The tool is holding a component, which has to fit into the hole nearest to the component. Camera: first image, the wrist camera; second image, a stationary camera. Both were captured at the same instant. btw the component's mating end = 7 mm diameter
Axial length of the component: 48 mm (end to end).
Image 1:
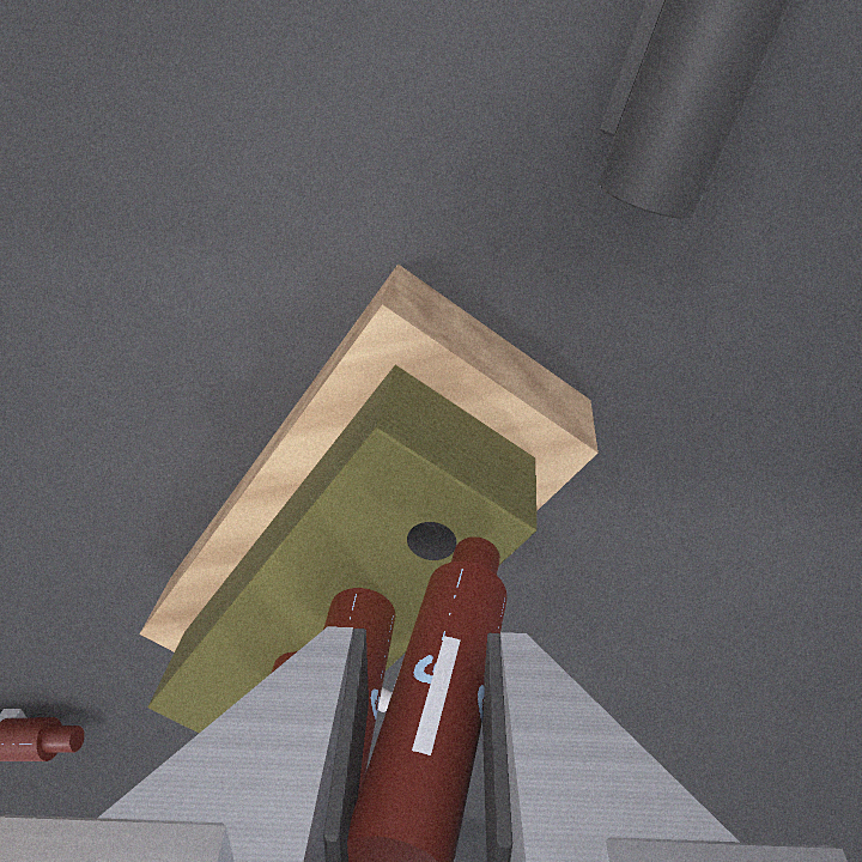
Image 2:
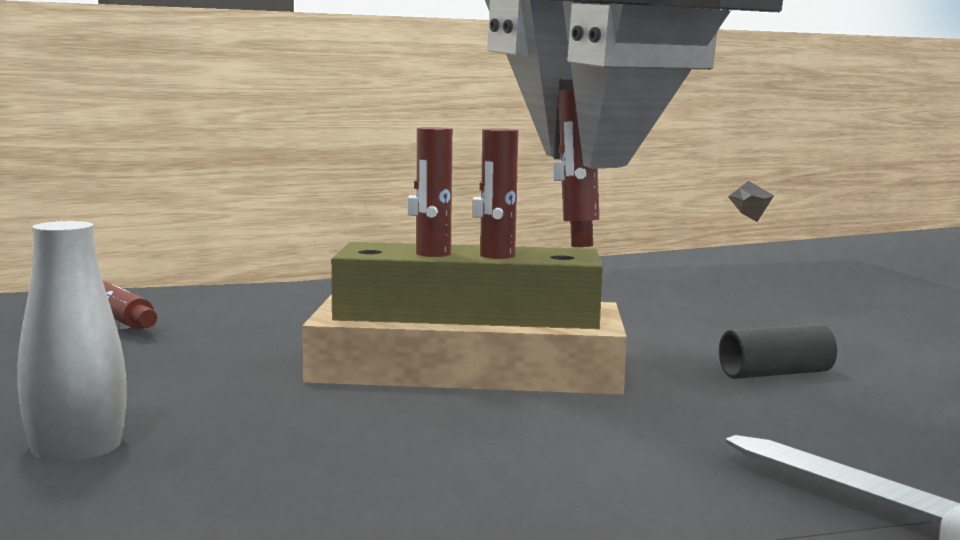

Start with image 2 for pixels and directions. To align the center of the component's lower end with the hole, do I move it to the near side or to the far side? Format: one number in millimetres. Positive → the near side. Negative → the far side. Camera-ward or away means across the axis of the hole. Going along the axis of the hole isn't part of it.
-4.6
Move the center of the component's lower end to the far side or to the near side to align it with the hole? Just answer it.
far side
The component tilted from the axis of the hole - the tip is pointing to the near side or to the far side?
near side
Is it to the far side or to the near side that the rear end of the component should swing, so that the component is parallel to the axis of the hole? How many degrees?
6 deg to the near side
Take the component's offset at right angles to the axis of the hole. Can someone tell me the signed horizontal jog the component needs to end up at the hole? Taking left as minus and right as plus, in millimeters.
-6.2 mm
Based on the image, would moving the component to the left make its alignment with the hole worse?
No
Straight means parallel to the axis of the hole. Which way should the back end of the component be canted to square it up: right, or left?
It should be canted right.
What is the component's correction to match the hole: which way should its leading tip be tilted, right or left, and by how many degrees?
Left, 4 degrees
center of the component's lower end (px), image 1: [477, 553]
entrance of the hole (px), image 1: [431, 541]
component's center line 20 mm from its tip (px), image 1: [450, 654]
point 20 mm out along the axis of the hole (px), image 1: [417, 637]
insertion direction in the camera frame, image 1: [0.10, -0.54, 0.84]
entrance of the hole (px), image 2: [562, 257]
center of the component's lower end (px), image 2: [582, 246]
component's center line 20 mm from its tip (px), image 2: [579, 182]
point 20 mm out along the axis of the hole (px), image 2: [564, 195]
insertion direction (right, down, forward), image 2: [-0.02, 0.98, 0.19]
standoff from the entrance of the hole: 4.6 mm
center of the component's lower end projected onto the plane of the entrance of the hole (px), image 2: [581, 261]
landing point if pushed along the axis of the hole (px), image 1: [479, 534]
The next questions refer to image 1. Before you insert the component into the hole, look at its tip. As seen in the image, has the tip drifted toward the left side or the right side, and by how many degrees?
The right side, 7 degrees
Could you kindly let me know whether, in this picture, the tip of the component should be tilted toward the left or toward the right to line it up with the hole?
The tip should be tilted toward the left.
